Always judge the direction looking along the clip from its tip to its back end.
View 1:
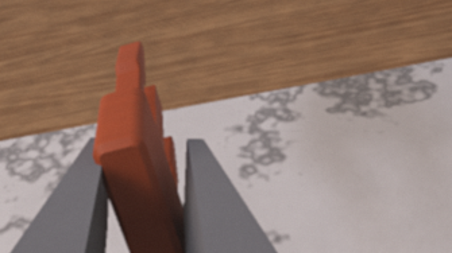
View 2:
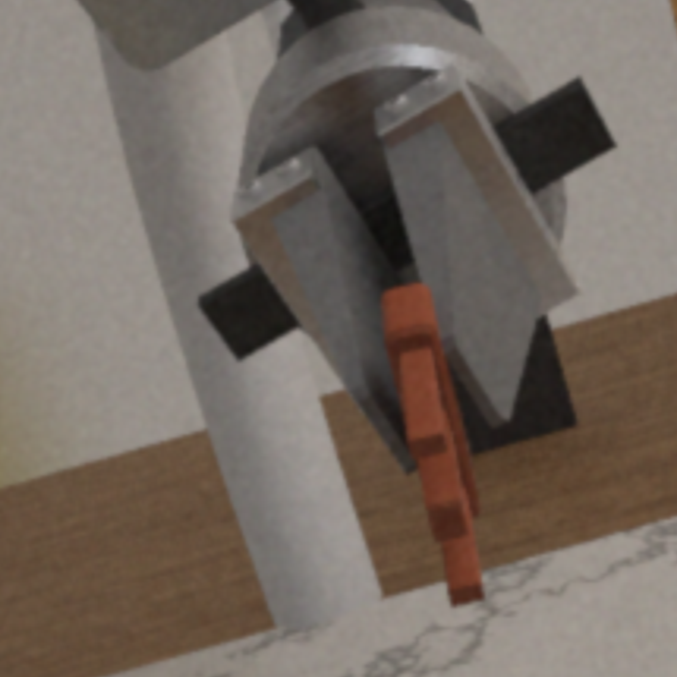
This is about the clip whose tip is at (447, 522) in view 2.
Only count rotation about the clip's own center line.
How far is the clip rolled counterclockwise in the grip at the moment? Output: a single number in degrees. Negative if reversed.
-17

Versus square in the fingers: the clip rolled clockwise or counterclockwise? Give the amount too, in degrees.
17 degrees clockwise

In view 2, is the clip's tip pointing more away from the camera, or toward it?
Toward
